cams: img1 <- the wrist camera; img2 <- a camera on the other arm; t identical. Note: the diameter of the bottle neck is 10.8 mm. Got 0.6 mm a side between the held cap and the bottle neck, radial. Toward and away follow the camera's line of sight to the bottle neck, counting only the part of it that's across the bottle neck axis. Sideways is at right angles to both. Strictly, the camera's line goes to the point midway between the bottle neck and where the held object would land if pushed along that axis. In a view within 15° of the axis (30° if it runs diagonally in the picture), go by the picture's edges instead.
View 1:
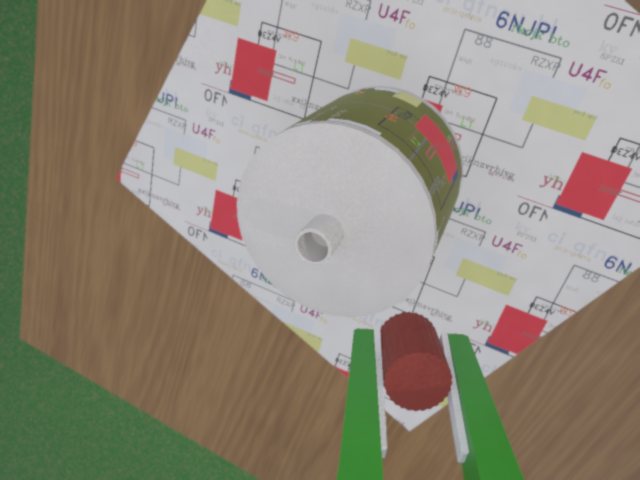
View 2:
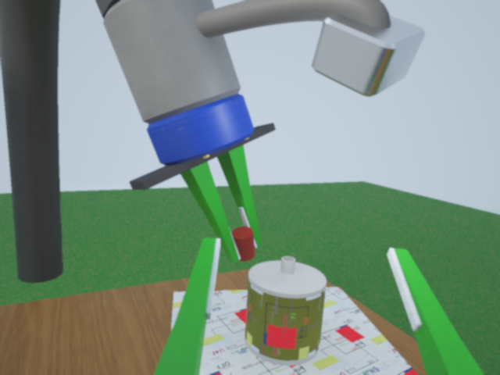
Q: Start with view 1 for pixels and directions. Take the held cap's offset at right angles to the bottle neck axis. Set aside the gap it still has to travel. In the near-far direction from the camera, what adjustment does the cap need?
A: Move it nearer the camera.

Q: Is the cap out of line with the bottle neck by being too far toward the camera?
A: No

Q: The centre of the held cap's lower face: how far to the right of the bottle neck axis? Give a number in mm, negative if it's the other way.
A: 33.7

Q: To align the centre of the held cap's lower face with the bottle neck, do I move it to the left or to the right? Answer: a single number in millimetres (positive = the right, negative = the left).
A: -33.7

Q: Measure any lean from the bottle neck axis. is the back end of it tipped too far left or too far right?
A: right

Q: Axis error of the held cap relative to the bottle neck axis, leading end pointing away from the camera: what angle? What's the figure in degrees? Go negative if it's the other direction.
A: 15.1
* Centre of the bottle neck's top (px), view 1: x=312, y=247
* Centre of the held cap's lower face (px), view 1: x=407, y=338
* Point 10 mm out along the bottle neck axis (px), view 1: x=298, y=263
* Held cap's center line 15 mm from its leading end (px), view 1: x=414, y=369
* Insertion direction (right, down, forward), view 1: [0.35, -0.41, 0.84]
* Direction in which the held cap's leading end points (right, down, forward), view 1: [0.02, -0.32, 0.95]
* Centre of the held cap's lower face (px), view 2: x=244, y=254
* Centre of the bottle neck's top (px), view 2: x=288, y=258
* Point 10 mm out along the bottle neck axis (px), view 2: x=289, y=246
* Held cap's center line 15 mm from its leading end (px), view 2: x=243, y=238
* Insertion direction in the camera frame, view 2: [-0.06, 0.98, 0.19]
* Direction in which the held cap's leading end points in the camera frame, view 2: [0.09, 0.87, 0.49]
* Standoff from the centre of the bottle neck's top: 4.1 mm
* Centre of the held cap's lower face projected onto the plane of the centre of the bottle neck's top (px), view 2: x=244, y=259
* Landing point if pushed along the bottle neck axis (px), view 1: x=410, y=329
